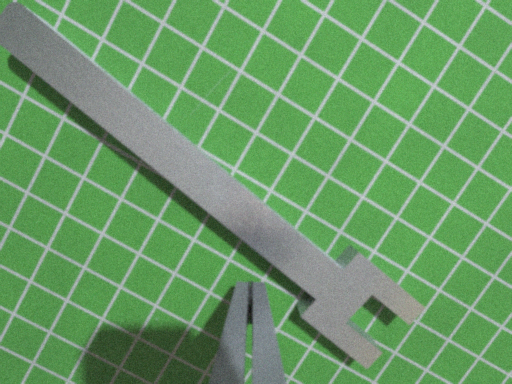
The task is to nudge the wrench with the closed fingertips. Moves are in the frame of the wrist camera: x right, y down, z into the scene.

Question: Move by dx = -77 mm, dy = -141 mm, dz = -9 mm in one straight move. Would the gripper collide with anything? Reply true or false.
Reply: true
